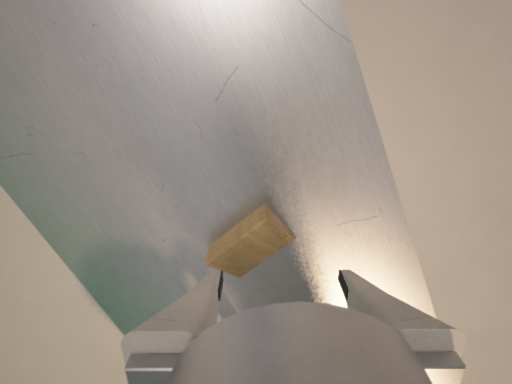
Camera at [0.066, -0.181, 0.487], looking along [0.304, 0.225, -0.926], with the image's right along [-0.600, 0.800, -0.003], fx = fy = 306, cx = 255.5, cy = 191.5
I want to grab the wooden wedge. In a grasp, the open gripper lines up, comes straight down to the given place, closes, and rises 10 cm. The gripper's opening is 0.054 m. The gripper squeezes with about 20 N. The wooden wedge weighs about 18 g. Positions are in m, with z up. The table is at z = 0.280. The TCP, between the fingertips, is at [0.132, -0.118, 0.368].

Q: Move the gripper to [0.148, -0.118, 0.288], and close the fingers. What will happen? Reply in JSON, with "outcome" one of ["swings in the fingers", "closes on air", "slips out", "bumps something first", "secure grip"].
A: {"outcome": "slips out"}

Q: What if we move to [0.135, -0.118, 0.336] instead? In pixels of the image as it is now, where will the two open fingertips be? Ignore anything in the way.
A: [226, 242] and [320, 241]

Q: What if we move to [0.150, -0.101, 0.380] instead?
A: [228, 333] and [343, 333]

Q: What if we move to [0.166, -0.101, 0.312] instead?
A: [223, 268] and [302, 267]

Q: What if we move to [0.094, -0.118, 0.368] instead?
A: [272, 218] and [397, 216]

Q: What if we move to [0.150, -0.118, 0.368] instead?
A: [202, 298] and [313, 298]

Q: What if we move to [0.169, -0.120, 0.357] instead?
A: [183, 305] and [283, 304]

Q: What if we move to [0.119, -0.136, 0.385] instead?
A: [201, 257] and [339, 256]
